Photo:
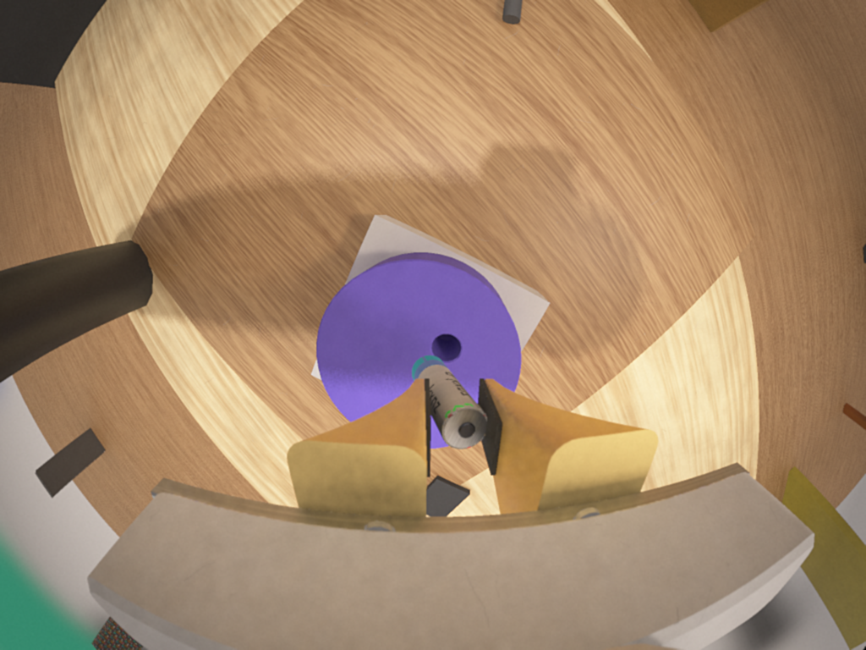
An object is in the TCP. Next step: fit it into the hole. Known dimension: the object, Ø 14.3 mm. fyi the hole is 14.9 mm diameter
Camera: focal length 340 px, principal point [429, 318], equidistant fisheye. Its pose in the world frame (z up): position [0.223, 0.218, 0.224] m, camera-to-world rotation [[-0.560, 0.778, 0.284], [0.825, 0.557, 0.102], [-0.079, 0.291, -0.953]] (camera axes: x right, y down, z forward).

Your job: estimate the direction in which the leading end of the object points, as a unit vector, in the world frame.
[0.25, -0.19, -0.95]

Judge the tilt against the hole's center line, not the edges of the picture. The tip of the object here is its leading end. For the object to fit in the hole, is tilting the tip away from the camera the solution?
No

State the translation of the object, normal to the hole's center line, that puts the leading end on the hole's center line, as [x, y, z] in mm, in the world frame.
[-2.8, 6.1, 0.0]

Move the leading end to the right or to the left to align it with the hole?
right

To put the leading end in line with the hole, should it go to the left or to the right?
right

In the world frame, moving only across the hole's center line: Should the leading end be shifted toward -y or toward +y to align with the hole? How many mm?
6.1 mm +y

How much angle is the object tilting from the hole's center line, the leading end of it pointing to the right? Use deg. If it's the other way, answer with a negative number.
-16

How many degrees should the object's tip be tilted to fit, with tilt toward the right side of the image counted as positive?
16°

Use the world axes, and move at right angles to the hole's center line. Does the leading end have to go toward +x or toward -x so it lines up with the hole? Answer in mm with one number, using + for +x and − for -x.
-2.8

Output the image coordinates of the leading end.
[428, 371]

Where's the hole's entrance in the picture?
[446, 348]

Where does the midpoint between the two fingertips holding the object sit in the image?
[453, 401]

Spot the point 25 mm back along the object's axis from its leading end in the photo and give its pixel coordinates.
[443, 394]

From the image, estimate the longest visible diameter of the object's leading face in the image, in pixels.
34

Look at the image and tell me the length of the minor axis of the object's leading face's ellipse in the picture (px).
31

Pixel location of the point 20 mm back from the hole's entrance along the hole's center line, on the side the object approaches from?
[444, 365]

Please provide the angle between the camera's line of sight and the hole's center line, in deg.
22

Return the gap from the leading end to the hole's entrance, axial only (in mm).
29.0

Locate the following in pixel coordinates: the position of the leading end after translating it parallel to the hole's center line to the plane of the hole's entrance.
[433, 345]
